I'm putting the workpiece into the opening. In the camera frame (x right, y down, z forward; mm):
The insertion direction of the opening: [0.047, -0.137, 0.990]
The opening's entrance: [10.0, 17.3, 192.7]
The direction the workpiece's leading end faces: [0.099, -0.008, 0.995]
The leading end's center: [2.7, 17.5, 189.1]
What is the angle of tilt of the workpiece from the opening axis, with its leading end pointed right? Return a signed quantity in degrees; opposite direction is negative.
3
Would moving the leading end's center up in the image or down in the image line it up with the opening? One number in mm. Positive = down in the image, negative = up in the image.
0
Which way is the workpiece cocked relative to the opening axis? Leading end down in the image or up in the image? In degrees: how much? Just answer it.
7 degrees down
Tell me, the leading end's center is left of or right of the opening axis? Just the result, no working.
left
